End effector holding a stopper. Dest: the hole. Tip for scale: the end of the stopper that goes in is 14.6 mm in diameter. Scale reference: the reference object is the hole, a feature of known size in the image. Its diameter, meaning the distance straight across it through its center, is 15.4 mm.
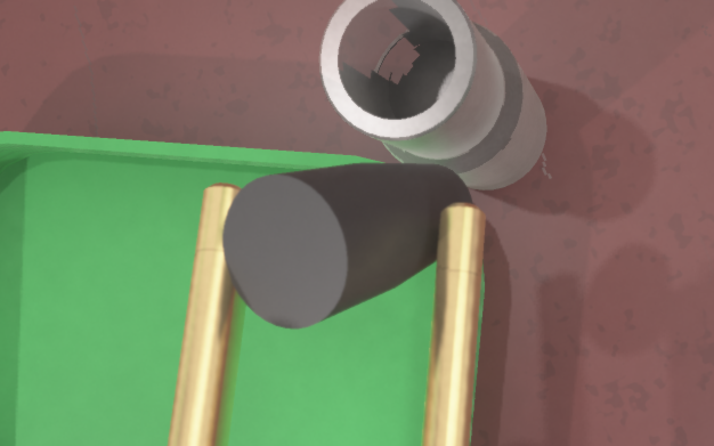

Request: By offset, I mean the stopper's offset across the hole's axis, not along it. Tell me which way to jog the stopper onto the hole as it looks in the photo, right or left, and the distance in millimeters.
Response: Left, 5.8 millimeters
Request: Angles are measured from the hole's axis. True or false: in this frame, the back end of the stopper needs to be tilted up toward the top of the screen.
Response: True
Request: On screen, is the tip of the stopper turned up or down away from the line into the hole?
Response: up
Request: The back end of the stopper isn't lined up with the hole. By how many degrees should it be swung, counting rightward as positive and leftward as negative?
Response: +19°
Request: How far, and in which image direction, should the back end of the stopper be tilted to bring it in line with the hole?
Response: 19° to the right
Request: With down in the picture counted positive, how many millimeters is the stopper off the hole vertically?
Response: 19.2 mm
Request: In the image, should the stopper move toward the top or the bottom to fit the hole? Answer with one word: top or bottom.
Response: top
